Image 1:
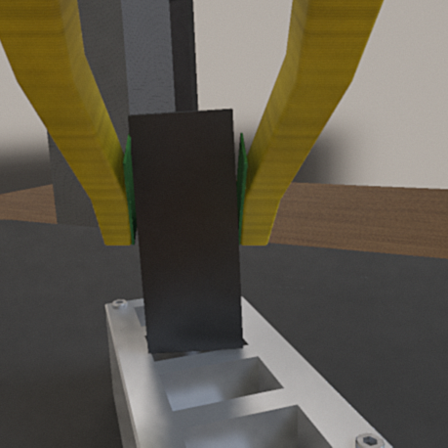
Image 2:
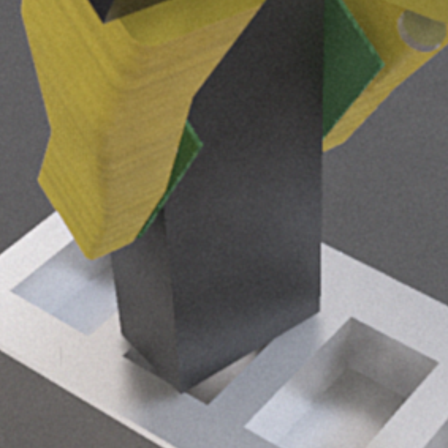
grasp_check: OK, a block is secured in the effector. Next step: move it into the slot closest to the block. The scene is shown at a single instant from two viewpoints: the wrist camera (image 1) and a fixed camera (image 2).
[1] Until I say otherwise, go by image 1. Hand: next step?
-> Turn the block 15 deg counterclockwise, as seen from its tail end. Then guide it straight in.
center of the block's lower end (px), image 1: [195, 338]
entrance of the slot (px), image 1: [195, 340]
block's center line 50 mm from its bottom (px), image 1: [186, 192]
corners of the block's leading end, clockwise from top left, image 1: [152, 329], [238, 325], [243, 348], [148, 354]
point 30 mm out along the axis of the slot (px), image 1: [190, 254]
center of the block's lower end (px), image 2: [221, 323]
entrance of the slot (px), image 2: [221, 326]
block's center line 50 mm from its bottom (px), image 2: [208, 100]
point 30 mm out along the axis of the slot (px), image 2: [216, 200]
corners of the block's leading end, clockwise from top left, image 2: [121, 335], [258, 258], [320, 312], [181, 395]
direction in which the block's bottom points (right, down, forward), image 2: [-0.03, 0.71, 0.70]
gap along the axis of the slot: 0.4 mm
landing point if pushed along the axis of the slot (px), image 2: [222, 325]
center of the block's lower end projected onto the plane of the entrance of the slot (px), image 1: [195, 340]
